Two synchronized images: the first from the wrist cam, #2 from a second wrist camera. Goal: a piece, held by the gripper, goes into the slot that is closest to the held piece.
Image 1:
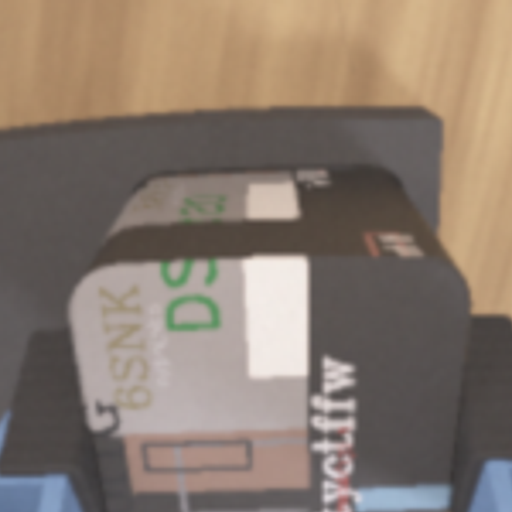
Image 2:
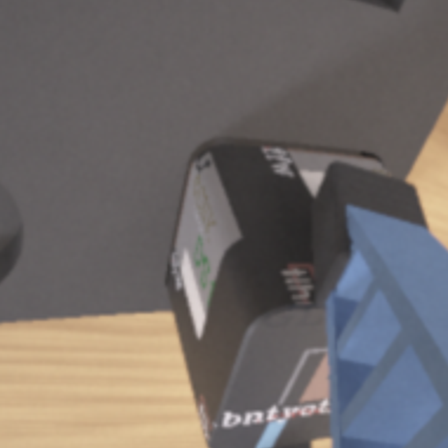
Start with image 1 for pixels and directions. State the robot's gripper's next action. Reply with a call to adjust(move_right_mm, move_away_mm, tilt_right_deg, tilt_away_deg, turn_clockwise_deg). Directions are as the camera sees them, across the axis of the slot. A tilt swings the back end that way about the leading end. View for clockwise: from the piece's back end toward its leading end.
adjust(0.0, -0.2, 0, 0, 0)

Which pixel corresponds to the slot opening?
[270, 296]

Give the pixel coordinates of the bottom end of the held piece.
[270, 301]

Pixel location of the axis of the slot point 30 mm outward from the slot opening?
[274, 395]

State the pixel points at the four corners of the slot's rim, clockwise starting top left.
[125, 173], [407, 164], [396, 407], [152, 415]

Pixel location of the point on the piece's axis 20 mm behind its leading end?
[272, 362]

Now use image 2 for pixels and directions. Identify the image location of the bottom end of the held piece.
[272, 230]

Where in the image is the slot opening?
[271, 226]

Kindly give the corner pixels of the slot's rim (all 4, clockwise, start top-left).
[194, 134], [391, 155], [324, 290], [162, 297]

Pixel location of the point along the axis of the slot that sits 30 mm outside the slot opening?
[322, 341]

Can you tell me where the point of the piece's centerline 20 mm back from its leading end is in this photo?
[305, 304]

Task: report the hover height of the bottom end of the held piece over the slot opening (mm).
1.4

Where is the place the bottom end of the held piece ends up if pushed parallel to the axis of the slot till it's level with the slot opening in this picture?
[270, 226]

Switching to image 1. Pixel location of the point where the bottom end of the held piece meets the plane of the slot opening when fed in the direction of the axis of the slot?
[270, 297]
